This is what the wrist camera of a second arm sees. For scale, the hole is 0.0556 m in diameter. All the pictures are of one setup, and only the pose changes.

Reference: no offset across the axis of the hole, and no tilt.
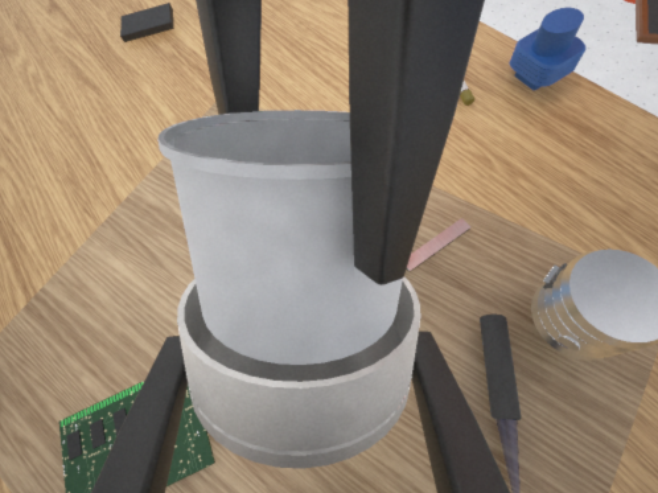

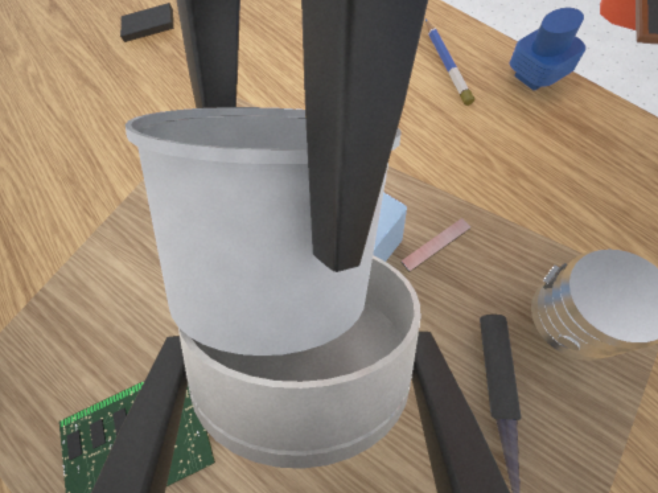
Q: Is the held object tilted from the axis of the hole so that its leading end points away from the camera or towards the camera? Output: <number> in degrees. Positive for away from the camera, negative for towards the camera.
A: -2

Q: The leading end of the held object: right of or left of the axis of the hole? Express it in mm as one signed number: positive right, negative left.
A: -7.5
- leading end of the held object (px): (269, 288)
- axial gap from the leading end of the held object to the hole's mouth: 1.2 mm

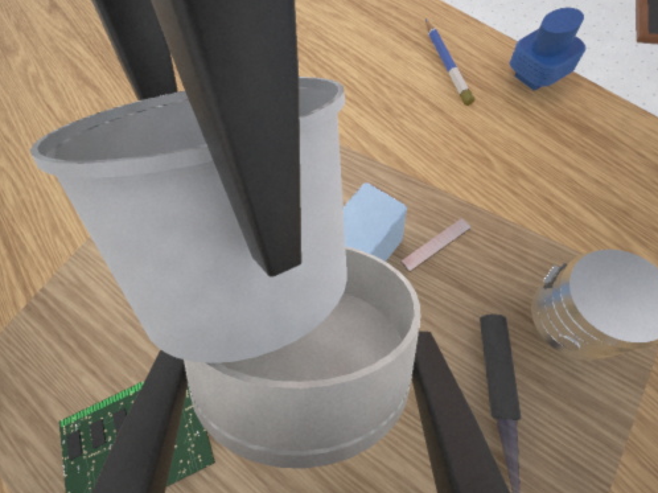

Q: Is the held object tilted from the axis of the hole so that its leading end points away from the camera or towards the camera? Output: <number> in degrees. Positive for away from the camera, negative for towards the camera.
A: 4

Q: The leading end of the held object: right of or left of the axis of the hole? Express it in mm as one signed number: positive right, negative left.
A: -12.8
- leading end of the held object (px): (246, 281)
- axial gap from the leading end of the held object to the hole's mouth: 5.5 mm

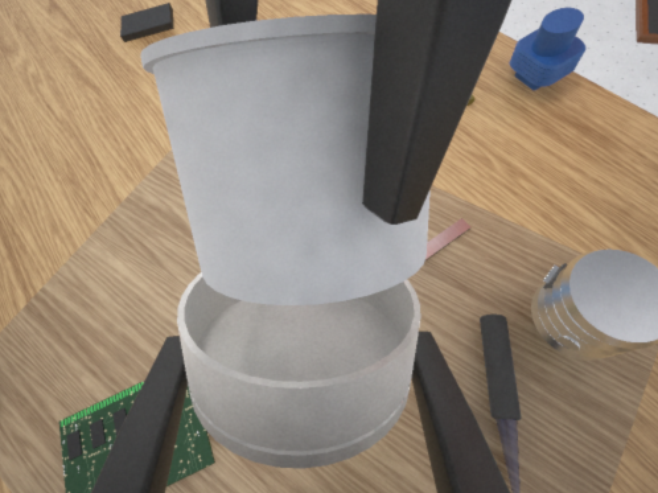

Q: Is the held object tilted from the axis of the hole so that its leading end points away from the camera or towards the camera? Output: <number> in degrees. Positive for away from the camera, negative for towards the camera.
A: -8

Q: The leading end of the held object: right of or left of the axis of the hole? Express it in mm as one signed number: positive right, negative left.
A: 3.1
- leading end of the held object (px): (313, 252)
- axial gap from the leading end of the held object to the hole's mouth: 15.3 mm
